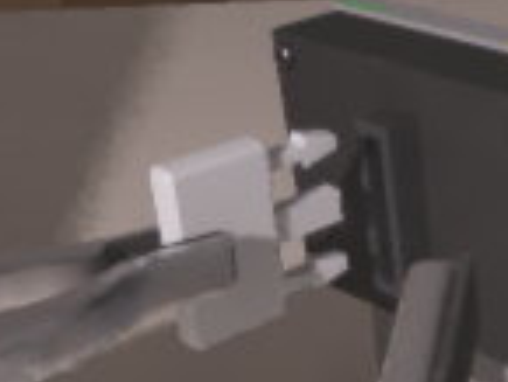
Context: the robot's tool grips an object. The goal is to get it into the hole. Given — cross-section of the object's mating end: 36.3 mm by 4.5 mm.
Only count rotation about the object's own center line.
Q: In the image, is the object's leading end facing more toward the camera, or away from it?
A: Away
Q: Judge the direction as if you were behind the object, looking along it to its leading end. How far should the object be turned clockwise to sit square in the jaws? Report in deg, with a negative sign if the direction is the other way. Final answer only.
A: -7
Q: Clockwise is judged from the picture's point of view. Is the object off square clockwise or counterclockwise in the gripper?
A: Clockwise
